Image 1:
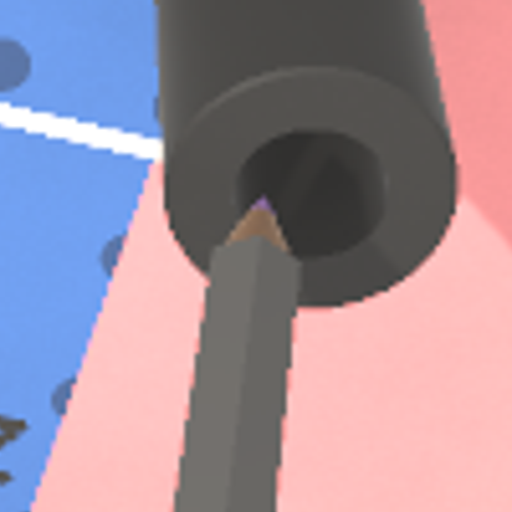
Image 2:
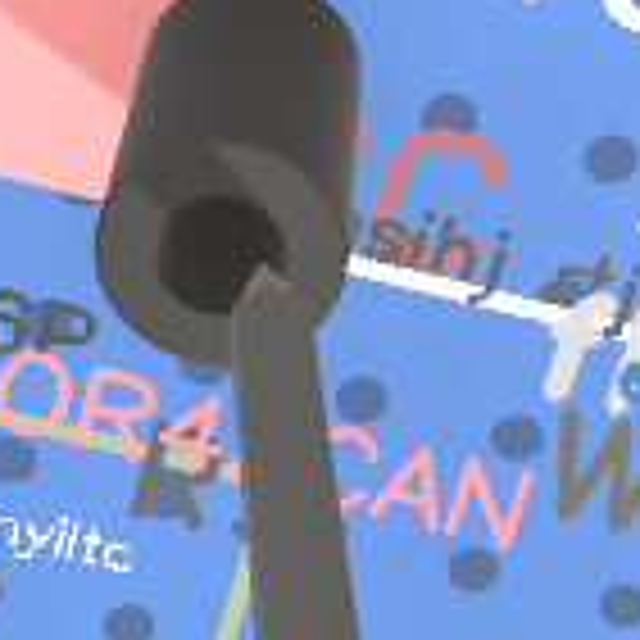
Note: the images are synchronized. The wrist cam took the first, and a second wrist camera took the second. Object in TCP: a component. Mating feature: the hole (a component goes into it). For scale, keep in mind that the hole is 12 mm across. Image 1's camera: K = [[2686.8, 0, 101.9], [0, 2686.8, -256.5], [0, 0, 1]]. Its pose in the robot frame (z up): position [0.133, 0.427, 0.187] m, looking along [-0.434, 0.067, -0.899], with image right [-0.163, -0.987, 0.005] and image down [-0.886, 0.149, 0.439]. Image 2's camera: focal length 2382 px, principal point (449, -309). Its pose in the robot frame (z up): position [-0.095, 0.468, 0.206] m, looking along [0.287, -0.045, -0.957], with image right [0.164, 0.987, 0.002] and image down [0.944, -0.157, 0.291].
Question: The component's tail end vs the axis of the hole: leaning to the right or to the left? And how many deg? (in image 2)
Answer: right, 8 deg
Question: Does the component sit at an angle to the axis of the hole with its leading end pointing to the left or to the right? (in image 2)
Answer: left
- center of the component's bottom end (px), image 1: (262, 202)
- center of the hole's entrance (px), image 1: (311, 194)
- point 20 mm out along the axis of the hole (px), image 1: (332, 362)
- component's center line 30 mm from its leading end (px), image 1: (228, 468)
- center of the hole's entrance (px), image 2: (220, 256)
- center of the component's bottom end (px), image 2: (262, 266)
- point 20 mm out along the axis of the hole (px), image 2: (198, 383)
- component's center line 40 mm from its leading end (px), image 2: (296, 552)
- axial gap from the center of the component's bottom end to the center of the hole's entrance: 1.4 mm
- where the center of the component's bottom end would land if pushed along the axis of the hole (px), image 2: (264, 258)
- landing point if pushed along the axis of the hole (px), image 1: (261, 191)
